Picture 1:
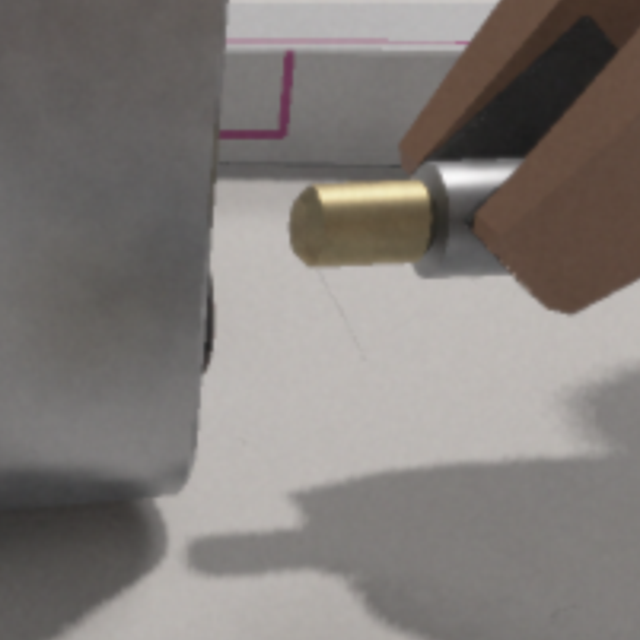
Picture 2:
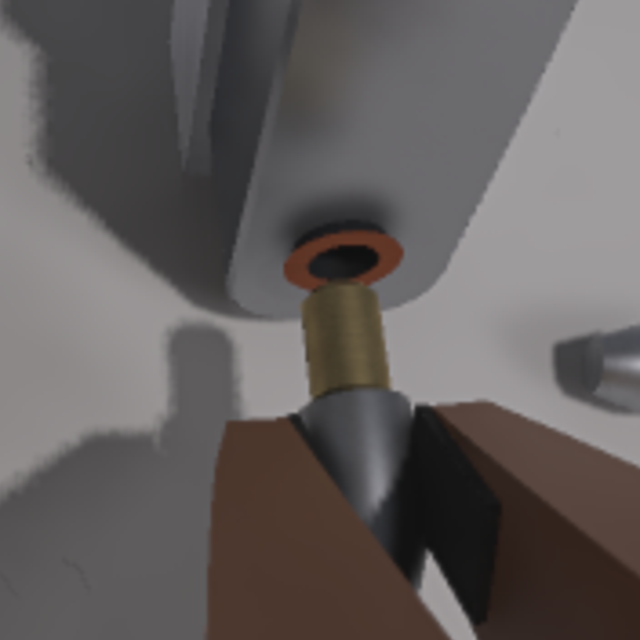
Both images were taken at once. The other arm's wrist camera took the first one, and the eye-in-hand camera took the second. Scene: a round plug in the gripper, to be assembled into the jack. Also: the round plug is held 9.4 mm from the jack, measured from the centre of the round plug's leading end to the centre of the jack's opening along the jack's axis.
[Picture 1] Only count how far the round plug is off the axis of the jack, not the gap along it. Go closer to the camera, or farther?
Farther.
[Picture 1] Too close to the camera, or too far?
Too close.
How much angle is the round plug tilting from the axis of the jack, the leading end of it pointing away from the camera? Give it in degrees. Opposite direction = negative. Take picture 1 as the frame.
-0.1
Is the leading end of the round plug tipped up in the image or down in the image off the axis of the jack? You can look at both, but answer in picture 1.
Up
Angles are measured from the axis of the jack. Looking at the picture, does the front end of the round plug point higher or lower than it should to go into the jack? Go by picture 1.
higher
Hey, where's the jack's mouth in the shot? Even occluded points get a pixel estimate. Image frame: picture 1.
(194, 309)
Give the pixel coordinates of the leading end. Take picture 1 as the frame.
(298, 227)
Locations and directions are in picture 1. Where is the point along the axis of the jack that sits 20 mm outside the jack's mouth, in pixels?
(371, 295)
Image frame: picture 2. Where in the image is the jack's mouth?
(343, 262)
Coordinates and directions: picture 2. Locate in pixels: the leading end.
(338, 292)
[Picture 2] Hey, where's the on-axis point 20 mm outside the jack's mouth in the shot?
(366, 414)
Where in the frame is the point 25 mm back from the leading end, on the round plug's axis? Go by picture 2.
(364, 510)
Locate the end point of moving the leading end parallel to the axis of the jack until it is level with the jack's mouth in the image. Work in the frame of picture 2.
(326, 219)
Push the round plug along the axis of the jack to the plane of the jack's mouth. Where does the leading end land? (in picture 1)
(211, 234)
